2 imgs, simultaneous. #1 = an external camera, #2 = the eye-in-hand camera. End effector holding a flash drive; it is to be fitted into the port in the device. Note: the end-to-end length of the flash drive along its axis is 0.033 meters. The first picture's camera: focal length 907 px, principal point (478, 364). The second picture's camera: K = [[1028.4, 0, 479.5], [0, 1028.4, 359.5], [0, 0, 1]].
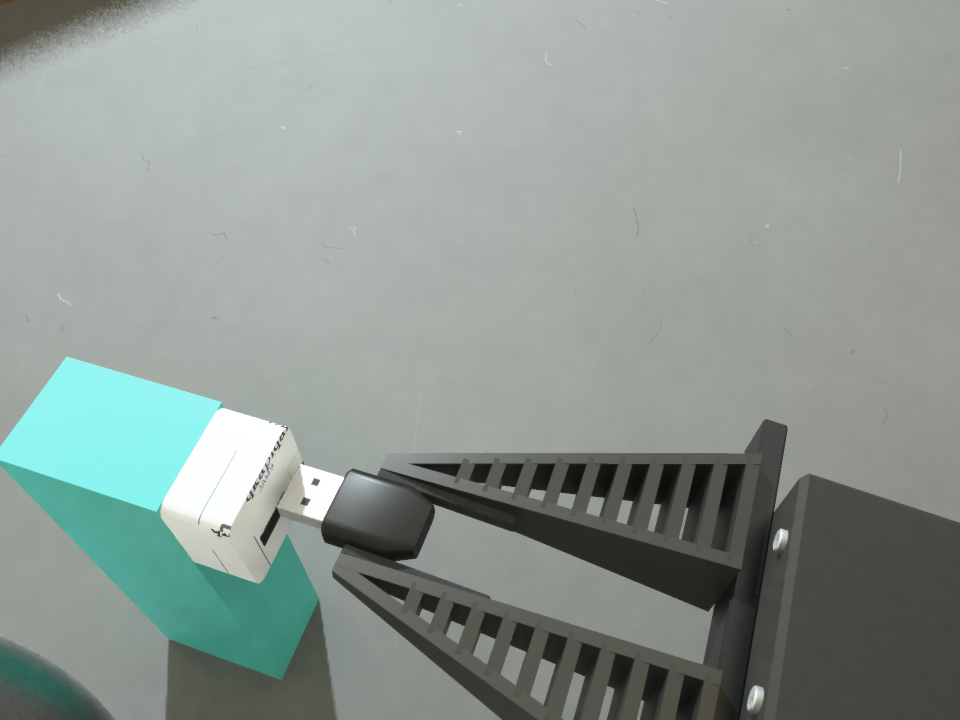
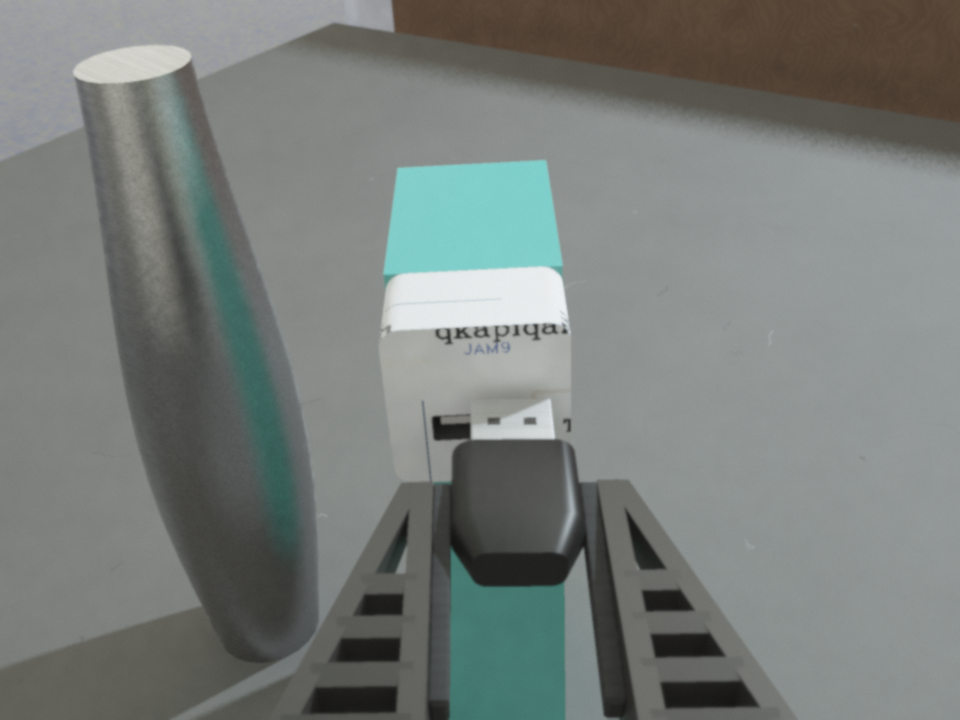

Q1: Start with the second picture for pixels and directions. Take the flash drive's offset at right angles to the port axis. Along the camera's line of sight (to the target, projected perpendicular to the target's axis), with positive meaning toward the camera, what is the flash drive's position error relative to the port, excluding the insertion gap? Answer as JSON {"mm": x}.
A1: {"mm": 4.6}
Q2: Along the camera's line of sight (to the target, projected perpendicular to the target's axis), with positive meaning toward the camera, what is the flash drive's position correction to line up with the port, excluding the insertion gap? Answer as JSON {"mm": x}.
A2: {"mm": -4.6}
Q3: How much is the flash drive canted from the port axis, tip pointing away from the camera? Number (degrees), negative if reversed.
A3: 0.0
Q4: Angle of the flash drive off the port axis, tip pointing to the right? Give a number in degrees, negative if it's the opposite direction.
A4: 0.0
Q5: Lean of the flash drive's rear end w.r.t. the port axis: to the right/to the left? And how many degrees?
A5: 0.0°
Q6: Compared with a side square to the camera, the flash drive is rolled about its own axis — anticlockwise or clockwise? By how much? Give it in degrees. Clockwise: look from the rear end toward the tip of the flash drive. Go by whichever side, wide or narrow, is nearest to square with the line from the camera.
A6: Clockwise, 3.5°
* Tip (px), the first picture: (289, 489)
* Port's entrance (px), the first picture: (274, 518)
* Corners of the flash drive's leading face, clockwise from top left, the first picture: (299, 463), (303, 473), (279, 516), (275, 506)
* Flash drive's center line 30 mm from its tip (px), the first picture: (411, 527)
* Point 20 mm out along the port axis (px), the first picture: (353, 544)
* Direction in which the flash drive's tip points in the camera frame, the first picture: [-0.94, -0.25, 0.22]
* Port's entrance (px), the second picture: (472, 426)
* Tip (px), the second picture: (510, 410)
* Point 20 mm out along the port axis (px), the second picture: (472, 514)
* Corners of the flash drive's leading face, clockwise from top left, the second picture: (470, 398), (550, 397), (549, 421), (471, 422)
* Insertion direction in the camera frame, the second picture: [-0.01, -0.56, 0.83]
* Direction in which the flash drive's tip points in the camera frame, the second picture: [-0.01, -0.56, 0.83]
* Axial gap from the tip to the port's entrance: 2.0 mm
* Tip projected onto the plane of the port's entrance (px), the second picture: (509, 402)
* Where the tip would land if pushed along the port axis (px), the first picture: (282, 487)
